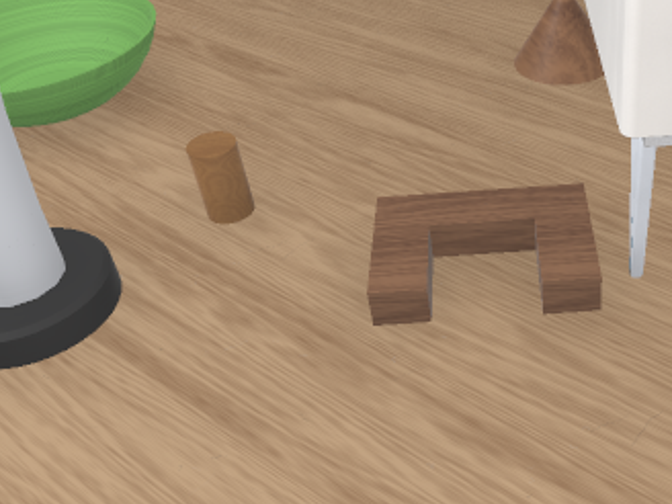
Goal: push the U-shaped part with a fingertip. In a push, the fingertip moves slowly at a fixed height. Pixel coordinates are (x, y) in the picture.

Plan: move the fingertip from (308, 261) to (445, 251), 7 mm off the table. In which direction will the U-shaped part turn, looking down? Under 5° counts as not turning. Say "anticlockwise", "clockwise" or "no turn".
no turn
